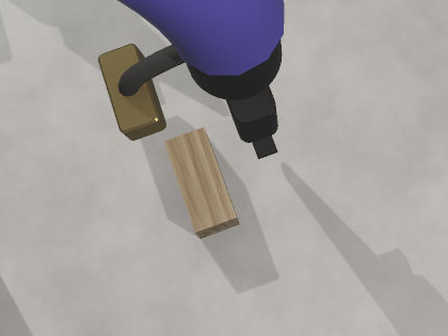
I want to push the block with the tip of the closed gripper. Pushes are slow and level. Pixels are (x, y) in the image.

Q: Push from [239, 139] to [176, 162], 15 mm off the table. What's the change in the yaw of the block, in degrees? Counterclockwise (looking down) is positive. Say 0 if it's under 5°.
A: 40
